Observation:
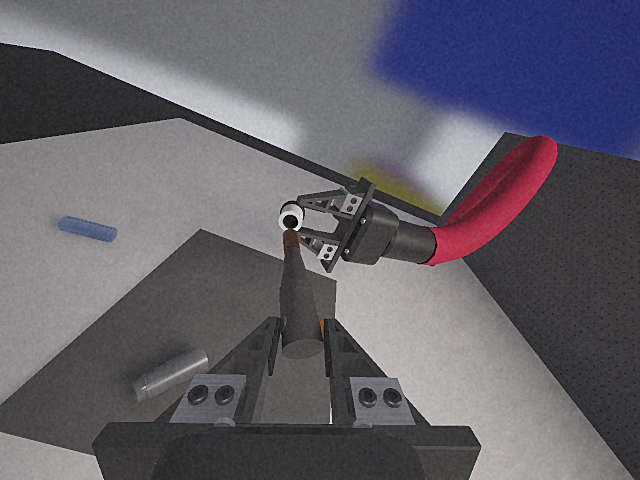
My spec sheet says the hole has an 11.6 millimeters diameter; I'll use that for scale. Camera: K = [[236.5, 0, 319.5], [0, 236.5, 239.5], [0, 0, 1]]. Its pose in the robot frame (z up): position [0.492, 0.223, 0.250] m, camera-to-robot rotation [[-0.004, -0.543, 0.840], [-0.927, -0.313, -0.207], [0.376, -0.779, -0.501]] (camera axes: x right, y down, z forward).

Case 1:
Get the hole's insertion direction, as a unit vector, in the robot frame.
[0.99, -0.03, -0.12]
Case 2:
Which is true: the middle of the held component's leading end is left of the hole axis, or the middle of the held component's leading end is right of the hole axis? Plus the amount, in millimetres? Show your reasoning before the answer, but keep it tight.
Tip at [290, 234], hole at [290, 221]
Gap along the axis ≈ 17.5 mm
Pushed straight in, it lands at [292, 225]
Its miss has a component of 2.7 px right
Scale that way ≈ 1.25 px/mm
Offset = 2.7 / 1.25 = 2.2 mm
=> Right, 2.2 mm
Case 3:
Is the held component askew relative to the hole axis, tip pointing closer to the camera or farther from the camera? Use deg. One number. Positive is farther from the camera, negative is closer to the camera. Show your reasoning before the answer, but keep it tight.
Tip at [290, 234]
50 mm back along its center line: [296, 287]
If it were straight, that would be at [281, 272]
The difference has a component of 14.3 px farther from the camera
At about 1.45 px/mm, that's 14.3 / 1.45 = 9.9 mm
Its rear end leans asin(9.9 / 50) = 11° that way, so its tip points closer to the camera
=> -11
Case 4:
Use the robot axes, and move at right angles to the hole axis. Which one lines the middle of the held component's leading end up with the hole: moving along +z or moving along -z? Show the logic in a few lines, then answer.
Move right ≈ -2.2 mm, along [-0.02, -0.99, 0.11]
Move farther from the camera ≈ -2.7 mm, along [-0.12, -0.11, -0.99]
z: -2.2 × 0.11 + -2.7 × -0.99 = 2.4 mm
=> +z
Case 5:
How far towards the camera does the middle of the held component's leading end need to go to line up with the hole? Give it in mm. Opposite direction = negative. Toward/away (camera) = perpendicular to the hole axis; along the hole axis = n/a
2.7
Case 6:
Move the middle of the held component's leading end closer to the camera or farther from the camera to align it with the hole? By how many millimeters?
Closer, 2.7 mm
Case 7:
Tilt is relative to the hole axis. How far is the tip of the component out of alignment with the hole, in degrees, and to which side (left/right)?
12 degrees, left
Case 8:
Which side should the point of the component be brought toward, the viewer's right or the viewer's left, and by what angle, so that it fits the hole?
The viewer's right, 12°
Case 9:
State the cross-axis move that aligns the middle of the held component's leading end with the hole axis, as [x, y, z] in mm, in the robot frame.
[0.4, 2.5, 2.4]
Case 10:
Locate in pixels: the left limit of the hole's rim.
[283, 220]
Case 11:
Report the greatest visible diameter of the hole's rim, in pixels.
14 px
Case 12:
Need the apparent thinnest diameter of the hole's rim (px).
13 px
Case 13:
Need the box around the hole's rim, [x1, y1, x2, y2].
[283, 215, 297, 228]
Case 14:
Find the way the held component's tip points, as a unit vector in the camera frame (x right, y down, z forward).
[-0.17, -0.64, 0.75]
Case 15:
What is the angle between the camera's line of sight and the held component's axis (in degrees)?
39 deg
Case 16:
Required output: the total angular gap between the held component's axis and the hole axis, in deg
17 deg
